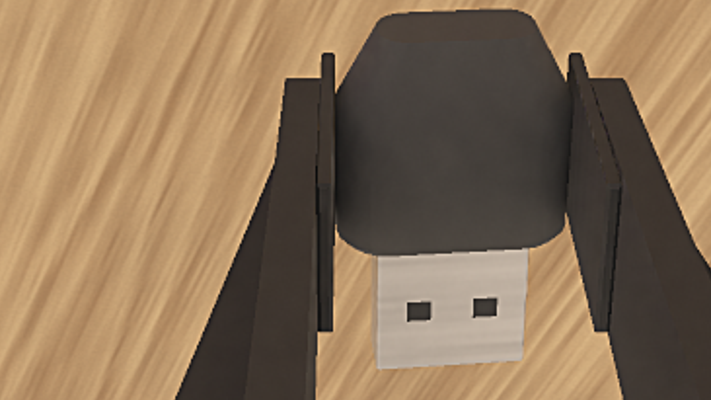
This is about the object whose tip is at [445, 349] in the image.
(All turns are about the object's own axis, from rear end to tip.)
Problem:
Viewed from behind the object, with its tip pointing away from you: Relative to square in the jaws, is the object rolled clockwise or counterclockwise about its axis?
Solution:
Counterclockwise
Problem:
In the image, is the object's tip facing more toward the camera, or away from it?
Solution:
Away
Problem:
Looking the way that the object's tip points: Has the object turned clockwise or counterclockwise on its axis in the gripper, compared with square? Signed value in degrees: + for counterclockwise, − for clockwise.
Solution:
6
